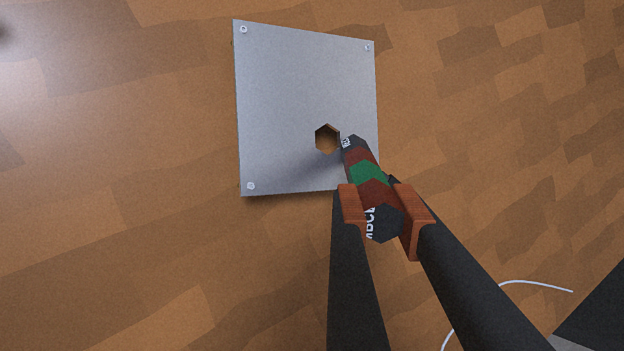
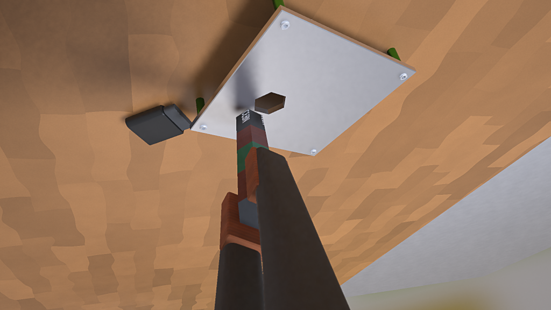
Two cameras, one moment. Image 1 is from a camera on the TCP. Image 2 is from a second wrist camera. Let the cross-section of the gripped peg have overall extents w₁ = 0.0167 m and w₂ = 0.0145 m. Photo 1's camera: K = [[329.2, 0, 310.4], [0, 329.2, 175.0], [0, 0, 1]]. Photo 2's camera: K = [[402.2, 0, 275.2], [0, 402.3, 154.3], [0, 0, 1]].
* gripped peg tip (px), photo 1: (352, 147)
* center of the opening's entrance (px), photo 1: (327, 139)
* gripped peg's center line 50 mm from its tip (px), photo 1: (365, 180)
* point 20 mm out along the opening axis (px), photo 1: (345, 135)
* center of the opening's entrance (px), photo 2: (269, 103)
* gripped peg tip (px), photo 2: (249, 123)
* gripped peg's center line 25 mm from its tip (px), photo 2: (251, 141)
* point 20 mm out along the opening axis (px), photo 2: (277, 133)
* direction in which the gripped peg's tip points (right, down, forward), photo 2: [-0.10, -0.42, 0.90]
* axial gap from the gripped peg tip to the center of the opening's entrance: 5 mm
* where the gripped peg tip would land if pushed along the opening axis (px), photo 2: (248, 116)
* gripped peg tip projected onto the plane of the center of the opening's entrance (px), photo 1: (348, 147)

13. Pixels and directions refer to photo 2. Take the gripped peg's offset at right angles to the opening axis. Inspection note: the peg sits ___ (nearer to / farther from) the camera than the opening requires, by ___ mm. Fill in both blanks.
Farther from, 7 mm

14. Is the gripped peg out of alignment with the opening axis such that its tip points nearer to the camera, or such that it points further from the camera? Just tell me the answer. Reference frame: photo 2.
further

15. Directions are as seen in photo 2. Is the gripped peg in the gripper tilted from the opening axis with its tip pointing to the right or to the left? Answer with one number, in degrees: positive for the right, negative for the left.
+1

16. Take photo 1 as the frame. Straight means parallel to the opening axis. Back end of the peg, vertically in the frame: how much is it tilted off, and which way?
17°, down
